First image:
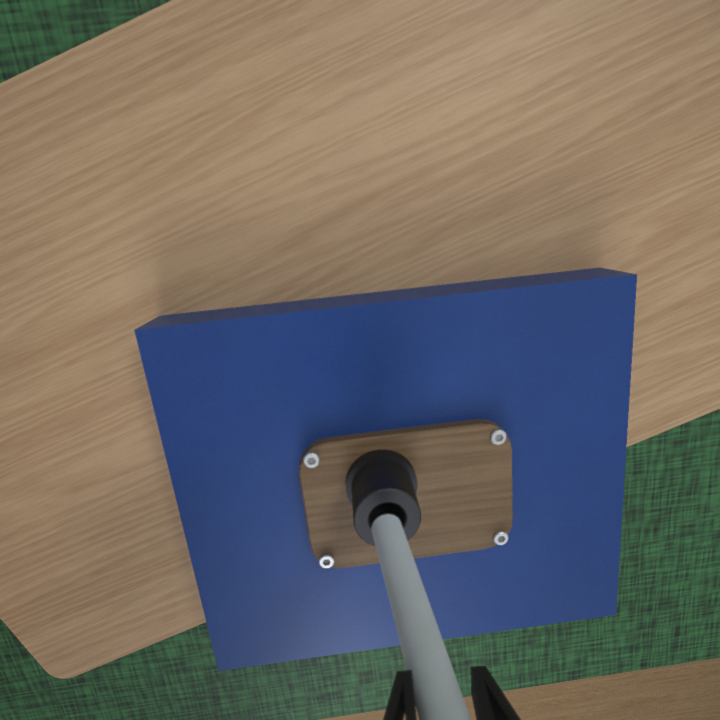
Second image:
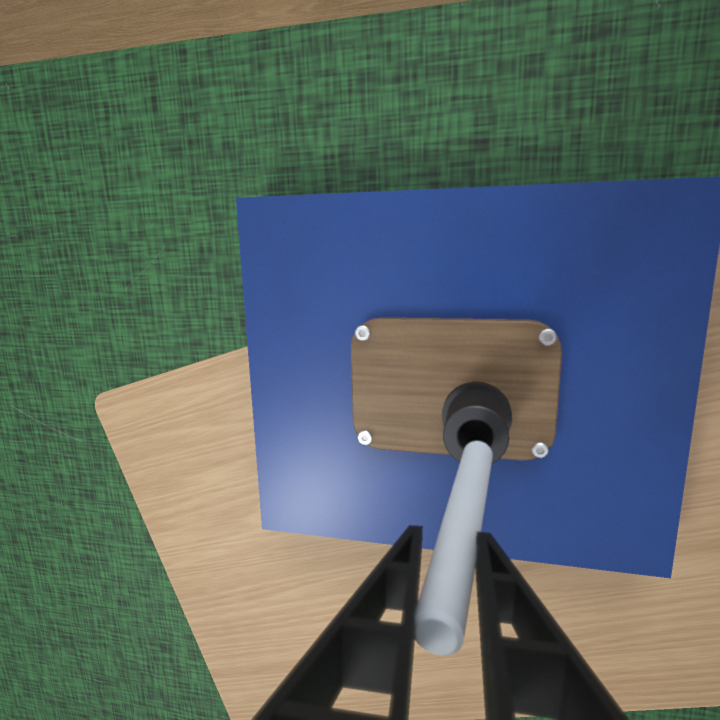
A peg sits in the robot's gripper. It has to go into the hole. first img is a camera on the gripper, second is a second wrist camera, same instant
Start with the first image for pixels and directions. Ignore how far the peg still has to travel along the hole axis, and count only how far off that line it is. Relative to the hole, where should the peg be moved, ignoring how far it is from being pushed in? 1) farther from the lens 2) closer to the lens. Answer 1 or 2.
1
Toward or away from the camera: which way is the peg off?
Toward the camera
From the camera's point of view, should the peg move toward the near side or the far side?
Toward the far side.
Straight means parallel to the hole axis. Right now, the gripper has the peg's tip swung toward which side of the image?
Left
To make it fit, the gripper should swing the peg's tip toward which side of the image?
Right
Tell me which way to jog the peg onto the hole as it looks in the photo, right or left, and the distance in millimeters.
Right, 0.9 millimeters
